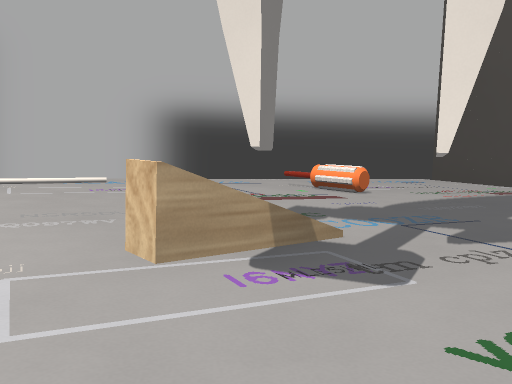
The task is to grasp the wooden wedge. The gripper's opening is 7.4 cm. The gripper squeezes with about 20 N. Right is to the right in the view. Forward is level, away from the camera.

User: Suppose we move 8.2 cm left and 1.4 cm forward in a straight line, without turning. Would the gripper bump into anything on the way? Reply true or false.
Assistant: false
